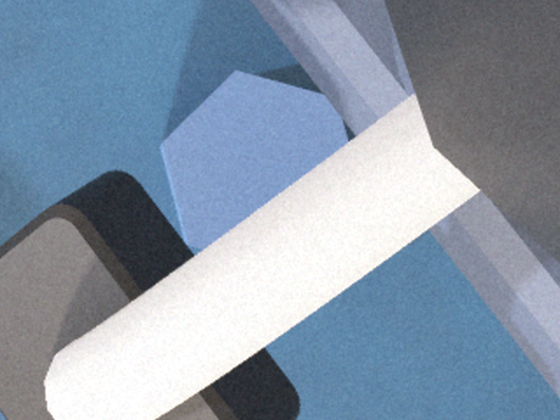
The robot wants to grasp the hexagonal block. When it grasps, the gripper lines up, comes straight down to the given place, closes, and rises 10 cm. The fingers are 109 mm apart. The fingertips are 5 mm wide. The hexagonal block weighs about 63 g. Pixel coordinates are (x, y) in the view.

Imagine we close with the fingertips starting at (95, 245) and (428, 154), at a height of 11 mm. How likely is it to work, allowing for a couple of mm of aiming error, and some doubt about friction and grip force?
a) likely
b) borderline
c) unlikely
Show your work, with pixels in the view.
Way in: clear.
The fingers overlap it by 16 mm from their tips.
Width at the pads: 54 mm
Once gripped, the pads press on it head-on.
Weight: about 63 g
Center of mass: (258, 172), 8 mm horizontally from the middle of where it's gripped
The pads can hold that.
Answer: a
